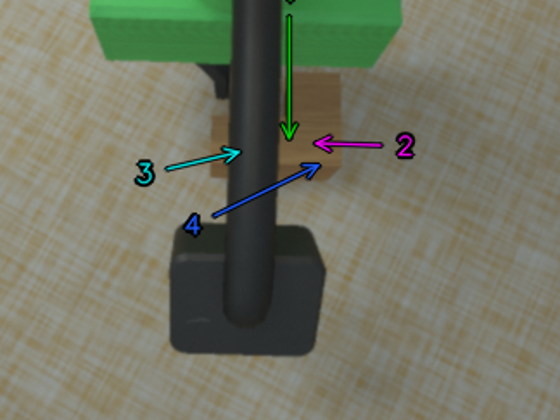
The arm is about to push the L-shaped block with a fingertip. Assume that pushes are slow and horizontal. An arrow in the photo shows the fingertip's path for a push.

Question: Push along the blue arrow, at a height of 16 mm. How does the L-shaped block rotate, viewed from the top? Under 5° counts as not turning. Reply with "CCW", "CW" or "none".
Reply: CCW
